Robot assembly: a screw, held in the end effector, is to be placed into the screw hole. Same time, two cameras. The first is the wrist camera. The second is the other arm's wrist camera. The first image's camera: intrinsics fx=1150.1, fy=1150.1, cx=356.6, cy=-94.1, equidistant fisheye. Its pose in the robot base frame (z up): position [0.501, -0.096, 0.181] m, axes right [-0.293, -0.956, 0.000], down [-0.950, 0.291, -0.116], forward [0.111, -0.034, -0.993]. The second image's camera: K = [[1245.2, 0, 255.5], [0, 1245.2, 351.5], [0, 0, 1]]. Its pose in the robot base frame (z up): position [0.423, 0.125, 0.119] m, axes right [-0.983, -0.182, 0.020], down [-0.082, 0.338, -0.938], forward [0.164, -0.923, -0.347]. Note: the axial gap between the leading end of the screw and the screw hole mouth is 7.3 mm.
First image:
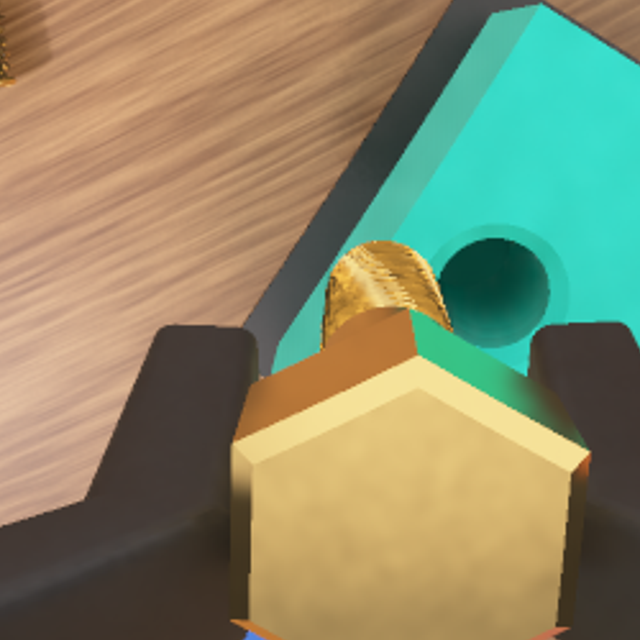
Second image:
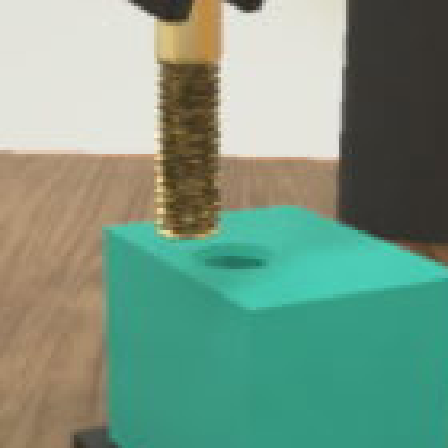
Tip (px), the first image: [382, 291]
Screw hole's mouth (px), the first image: [495, 297]
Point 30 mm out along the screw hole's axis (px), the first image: [534, 370]
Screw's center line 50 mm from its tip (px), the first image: [398, 455]
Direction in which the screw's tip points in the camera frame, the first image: [0.00, 0.12, 0.99]
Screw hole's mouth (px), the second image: [233, 255]
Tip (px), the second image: [188, 231]
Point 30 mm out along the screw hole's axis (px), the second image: [236, 98]
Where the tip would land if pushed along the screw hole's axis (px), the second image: [188, 270]
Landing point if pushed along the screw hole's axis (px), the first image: [380, 278]
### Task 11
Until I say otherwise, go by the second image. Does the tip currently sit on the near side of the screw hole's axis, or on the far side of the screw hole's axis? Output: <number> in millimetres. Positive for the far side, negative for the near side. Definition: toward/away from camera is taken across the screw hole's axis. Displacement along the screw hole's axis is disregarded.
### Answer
-10.1
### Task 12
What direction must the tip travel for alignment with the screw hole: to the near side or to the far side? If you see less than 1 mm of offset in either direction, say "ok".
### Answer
Far side
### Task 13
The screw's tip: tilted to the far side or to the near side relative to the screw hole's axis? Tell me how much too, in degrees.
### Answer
0 deg
